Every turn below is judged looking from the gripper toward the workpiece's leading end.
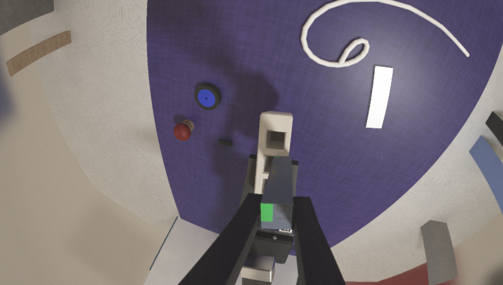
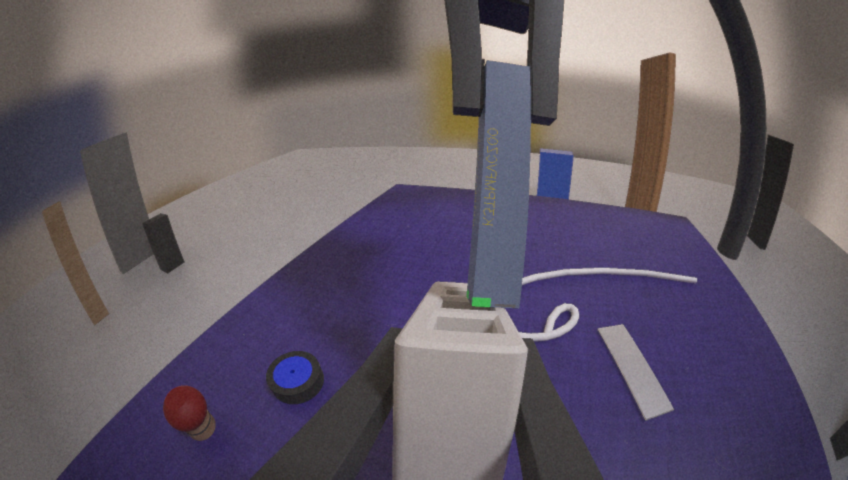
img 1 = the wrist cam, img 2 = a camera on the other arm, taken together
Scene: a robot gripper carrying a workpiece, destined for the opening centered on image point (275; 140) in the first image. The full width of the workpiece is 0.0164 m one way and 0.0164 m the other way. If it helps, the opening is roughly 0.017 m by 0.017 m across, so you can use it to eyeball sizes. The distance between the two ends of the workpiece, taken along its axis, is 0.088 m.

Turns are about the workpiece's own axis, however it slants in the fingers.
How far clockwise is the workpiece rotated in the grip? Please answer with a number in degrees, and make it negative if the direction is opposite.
-3
